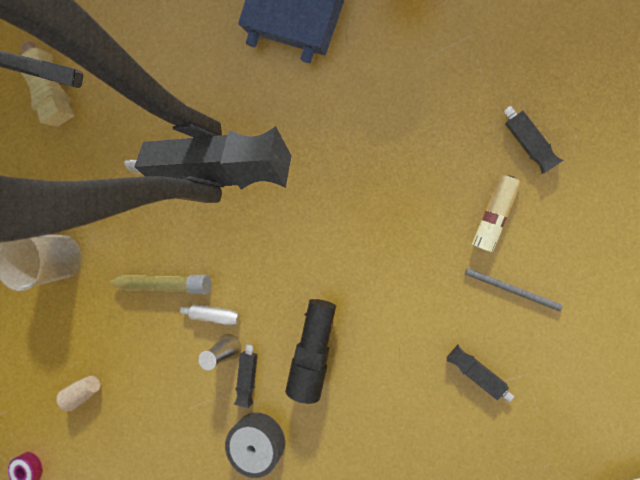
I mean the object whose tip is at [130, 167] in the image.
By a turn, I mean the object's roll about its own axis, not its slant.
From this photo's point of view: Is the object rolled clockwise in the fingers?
yes
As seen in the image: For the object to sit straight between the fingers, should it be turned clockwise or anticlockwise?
anticlockwise
